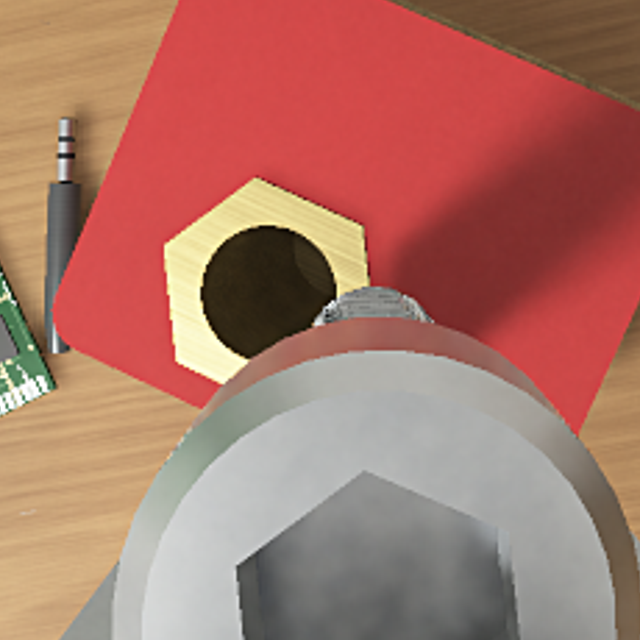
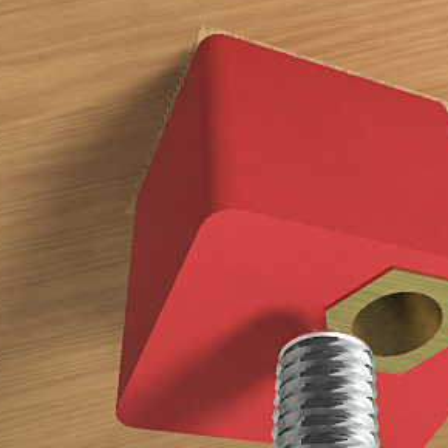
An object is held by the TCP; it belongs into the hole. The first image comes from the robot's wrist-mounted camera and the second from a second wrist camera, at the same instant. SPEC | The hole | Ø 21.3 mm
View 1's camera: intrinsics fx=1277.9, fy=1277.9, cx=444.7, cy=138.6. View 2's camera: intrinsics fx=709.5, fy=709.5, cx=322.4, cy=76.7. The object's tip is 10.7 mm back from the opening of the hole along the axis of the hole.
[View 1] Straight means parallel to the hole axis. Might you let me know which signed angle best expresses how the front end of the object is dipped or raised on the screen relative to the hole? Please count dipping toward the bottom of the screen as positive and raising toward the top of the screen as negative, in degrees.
+4°
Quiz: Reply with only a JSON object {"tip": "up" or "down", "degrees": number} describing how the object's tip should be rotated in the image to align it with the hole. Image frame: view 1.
{"tip": "up", "degrees": 4}
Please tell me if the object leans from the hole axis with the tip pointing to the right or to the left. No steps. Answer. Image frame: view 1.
Left
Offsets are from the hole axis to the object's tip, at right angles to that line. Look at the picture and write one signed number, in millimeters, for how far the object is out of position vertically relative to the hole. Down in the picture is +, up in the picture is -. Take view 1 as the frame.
+6.6 mm
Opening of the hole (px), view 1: (268, 294)
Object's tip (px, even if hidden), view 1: (373, 355)
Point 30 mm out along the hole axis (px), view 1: (211, 331)
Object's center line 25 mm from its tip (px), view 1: (374, 384)
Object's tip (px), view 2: (325, 356)
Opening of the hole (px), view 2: (396, 325)
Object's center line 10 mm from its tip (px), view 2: (325, 403)
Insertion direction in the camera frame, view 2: [-0.16, -0.51, 0.84]
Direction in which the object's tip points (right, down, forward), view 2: [0.01, -0.57, 0.82]
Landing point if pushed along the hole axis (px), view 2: (317, 314)
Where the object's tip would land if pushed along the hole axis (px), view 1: (385, 340)
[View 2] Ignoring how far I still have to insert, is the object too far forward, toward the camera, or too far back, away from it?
It's too far forward.
